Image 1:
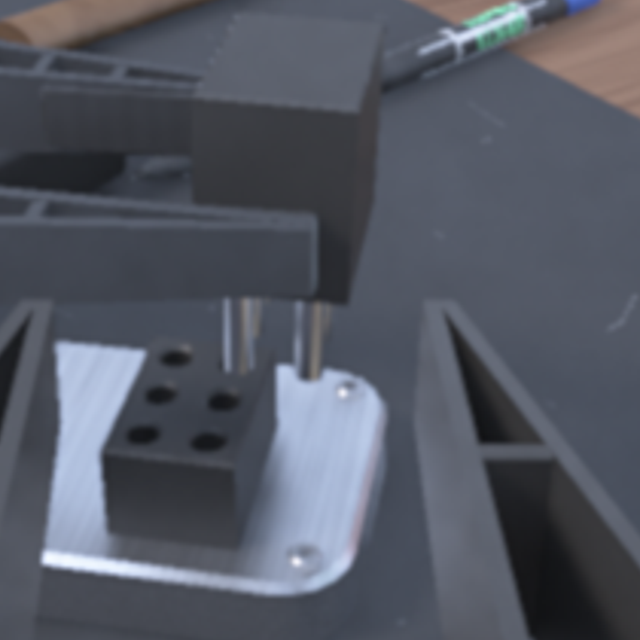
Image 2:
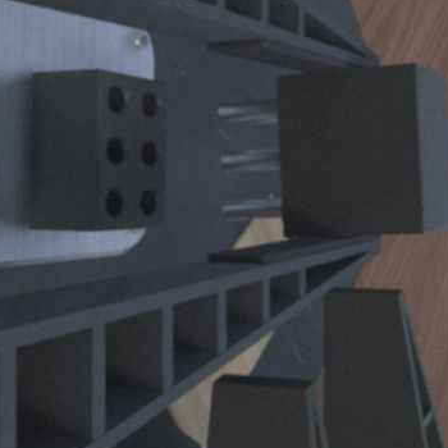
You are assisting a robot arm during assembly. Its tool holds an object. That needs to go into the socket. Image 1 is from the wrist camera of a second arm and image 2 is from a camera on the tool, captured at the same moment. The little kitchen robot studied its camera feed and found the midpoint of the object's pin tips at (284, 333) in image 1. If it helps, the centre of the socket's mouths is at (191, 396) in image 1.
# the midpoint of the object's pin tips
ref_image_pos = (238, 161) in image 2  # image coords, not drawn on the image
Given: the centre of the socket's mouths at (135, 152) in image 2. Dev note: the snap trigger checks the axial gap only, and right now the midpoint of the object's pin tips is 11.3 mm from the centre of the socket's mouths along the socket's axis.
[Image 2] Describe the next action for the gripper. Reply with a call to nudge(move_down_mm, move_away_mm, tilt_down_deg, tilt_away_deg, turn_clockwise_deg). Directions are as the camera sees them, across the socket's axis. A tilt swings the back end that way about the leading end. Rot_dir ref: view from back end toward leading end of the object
nudge(-1.6, -12.0, 3, -2, 2)
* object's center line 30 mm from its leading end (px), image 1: (292, 98)
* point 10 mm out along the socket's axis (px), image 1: (187, 328)
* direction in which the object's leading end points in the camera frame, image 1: [-0.02, 0.89, 0.45]
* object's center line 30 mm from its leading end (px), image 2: (407, 150)
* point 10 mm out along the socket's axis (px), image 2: (188, 151)
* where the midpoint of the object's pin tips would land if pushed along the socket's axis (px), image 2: (181, 161)
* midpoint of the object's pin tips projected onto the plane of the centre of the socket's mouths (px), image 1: (286, 411)
